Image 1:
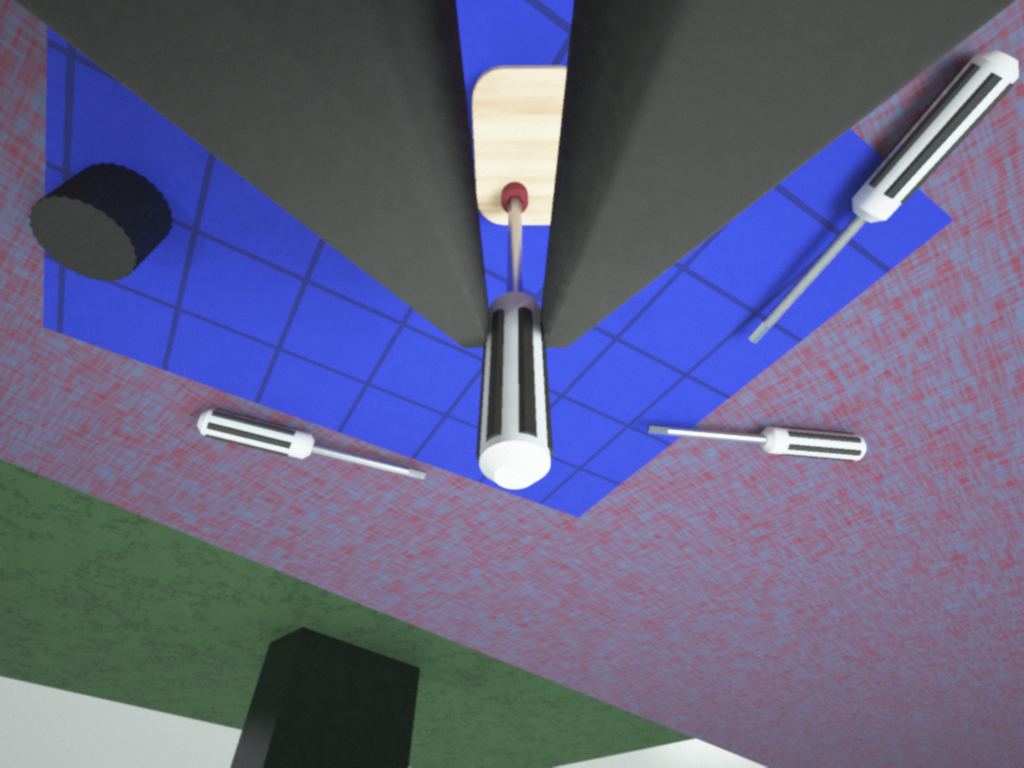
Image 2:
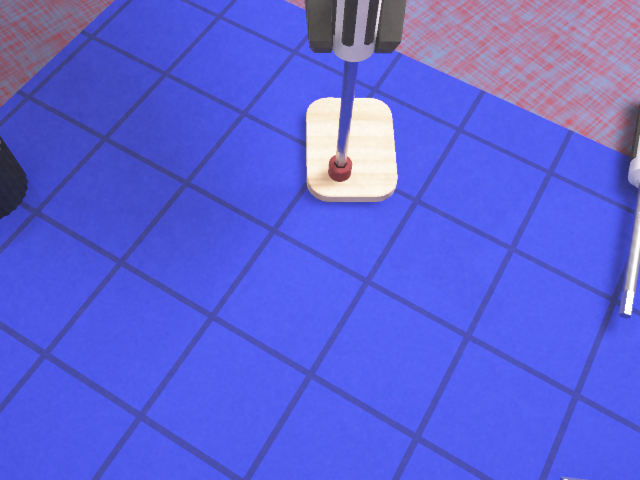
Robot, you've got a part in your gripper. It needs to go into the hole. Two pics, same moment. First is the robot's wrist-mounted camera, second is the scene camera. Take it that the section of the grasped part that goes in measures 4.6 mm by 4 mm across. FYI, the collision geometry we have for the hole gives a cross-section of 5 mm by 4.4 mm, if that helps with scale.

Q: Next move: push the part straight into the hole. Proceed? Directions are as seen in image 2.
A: Yes. It's lined up and straight, so slide it straight in.
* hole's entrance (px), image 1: (514, 202)
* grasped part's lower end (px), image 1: (514, 202)
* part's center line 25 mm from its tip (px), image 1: (514, 237)
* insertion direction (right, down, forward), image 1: [0.00, -0.69, 0.73]
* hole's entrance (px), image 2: (340, 163)
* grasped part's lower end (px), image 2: (340, 162)
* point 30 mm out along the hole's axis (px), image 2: (345, 116)
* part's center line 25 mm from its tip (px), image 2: (344, 124)
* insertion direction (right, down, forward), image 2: [-0.03, 0.46, 0.89]
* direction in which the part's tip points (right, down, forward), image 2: [-0.03, 0.46, 0.89]
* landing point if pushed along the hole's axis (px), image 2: (340, 163)
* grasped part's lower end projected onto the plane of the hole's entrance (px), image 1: (514, 202)
